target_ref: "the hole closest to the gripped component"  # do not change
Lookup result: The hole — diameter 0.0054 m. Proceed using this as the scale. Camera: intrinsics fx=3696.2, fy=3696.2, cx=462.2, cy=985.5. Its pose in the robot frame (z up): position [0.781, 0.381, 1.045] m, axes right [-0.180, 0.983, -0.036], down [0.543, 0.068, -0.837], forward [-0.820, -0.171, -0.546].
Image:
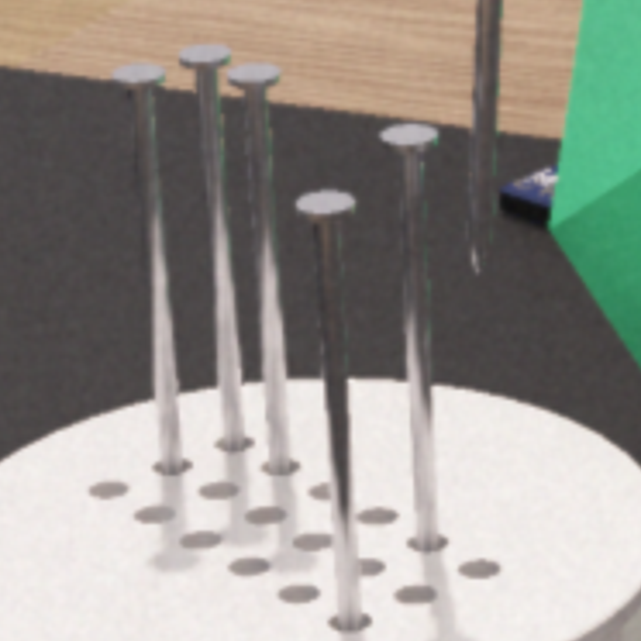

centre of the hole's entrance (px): (479, 569)
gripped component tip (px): (478, 273)
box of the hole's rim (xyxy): [457, 559, 502, 579]
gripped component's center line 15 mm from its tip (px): (483, 144)
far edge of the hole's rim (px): (479, 559)
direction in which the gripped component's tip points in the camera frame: [-0.04, 0.86, 0.51]
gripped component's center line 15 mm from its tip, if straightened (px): (473, 146)
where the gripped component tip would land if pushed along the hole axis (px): (489, 576)
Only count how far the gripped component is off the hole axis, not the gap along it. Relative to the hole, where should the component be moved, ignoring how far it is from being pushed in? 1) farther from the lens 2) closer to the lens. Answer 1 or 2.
1
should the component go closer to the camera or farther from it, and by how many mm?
farther from the camera, 2.0 mm
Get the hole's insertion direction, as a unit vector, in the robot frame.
[0.00, 0.00, -1.00]
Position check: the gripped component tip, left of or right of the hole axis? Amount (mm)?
1.1 mm right
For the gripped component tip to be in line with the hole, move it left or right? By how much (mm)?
1.1 mm left
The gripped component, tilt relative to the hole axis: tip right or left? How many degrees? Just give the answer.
4° left
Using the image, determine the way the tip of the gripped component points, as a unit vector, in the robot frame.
[0.05, -0.07, -1.00]
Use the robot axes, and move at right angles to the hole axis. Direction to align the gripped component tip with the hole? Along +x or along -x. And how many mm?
1.8 mm -x
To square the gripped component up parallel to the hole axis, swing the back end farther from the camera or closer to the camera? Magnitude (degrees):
2° closer
